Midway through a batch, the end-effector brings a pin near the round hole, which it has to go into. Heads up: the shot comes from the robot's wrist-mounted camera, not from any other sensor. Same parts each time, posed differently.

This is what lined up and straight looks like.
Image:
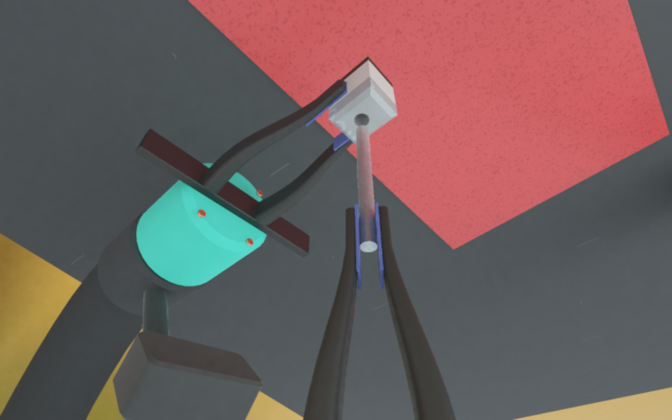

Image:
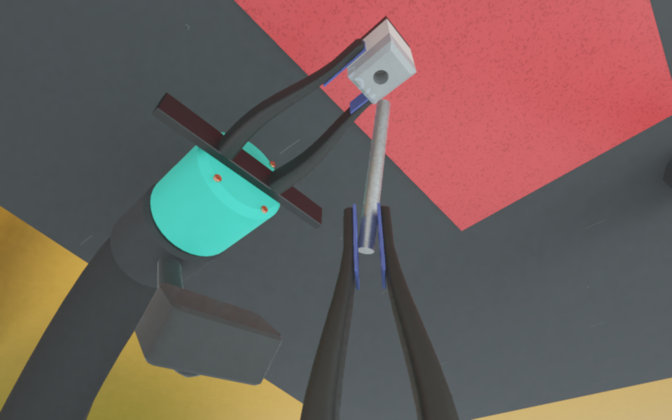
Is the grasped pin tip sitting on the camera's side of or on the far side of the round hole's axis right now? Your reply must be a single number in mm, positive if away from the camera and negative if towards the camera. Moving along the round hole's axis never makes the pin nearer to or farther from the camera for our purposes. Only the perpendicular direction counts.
-1.2
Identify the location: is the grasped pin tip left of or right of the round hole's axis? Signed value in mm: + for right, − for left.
-0.4
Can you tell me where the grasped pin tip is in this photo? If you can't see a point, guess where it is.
[383, 104]
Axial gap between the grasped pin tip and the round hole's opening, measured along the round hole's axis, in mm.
25.2 mm

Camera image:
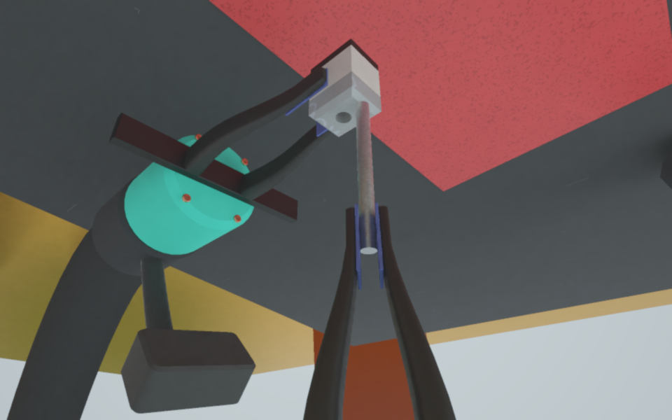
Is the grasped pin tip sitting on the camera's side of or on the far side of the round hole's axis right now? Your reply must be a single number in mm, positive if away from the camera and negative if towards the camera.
-6.9
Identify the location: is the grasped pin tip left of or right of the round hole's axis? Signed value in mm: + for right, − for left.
+8.2
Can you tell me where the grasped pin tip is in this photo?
[362, 106]
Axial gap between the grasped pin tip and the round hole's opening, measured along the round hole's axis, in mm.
0.2 mm

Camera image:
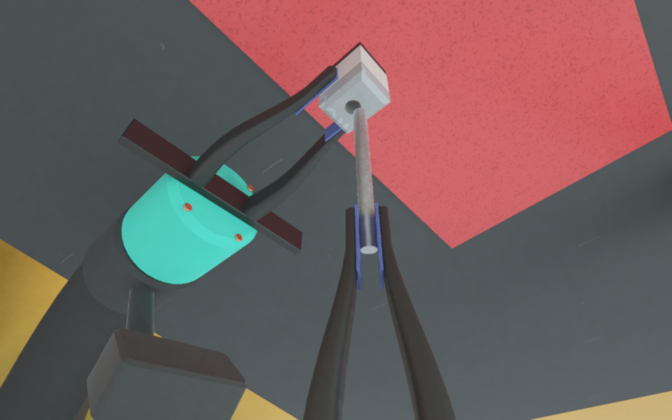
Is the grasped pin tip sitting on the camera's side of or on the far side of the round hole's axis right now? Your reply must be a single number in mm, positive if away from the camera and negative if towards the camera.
-0.6
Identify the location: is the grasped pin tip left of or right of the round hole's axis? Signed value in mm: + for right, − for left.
+2.9
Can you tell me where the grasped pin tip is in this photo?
[359, 112]
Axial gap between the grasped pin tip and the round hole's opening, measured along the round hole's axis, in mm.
5.7 mm

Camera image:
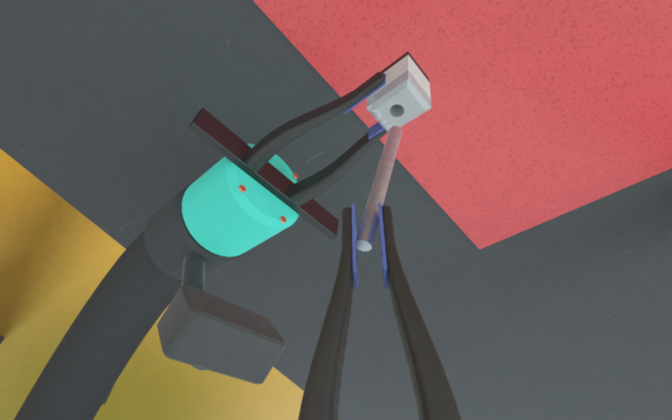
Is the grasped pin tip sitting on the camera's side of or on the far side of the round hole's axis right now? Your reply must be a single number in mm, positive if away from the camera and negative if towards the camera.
-4.6
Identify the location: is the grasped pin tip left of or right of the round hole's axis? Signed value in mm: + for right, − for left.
-0.2
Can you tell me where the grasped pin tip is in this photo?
[395, 131]
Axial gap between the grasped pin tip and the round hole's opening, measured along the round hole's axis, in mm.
24.0 mm

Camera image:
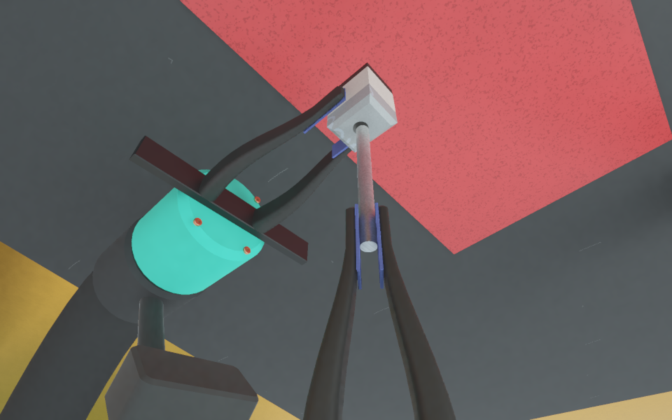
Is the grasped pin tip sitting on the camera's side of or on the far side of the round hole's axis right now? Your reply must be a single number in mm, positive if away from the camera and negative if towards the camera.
-0.1
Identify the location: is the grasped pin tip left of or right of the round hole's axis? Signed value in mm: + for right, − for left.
+0.7
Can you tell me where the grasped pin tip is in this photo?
[362, 130]
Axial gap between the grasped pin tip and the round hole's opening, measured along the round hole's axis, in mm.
2.2 mm
